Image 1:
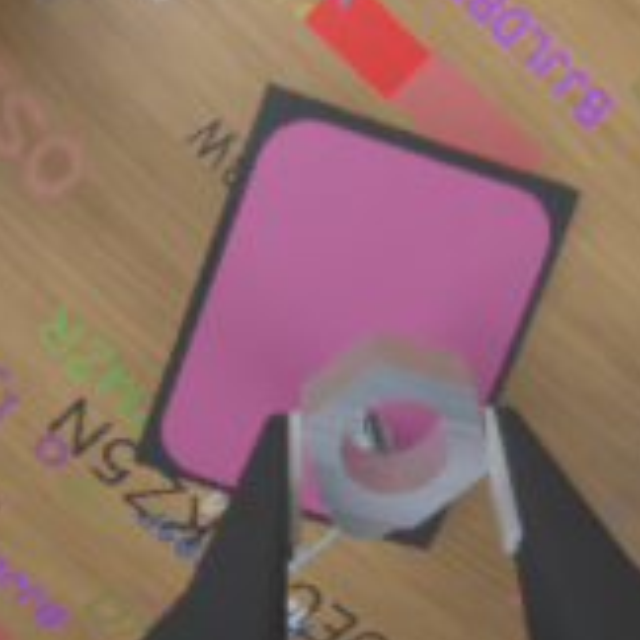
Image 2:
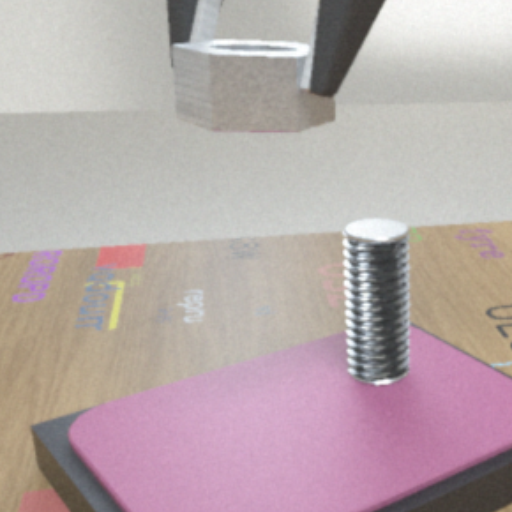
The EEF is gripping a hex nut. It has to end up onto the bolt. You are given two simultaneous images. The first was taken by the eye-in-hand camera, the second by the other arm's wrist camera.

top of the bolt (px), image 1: (366, 510)
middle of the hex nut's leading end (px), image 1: (388, 410)
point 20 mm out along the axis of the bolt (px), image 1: (372, 561)
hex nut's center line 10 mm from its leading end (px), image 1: (394, 438)
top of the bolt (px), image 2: (376, 228)
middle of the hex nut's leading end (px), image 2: (257, 120)
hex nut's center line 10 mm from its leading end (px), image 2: (255, 67)
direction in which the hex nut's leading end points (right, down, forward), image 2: [-0.05, 0.94, 0.33]
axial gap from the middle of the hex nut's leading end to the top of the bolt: 31.8 mm
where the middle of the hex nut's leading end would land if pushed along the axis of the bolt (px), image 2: (267, 274)
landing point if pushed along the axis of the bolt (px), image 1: (374, 346)

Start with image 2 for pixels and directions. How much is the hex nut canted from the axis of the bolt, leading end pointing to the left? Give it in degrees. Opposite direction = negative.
2

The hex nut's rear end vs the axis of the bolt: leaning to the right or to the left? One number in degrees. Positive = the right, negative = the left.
2

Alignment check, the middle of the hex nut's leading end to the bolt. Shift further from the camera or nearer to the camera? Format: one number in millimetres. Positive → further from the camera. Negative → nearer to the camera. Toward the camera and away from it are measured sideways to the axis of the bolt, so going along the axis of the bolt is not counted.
28.2

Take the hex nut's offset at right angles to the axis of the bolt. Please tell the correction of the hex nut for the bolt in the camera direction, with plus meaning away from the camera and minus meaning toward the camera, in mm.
+28.2 mm

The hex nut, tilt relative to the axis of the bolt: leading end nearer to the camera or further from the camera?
nearer

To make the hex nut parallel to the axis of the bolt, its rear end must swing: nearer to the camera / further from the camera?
nearer
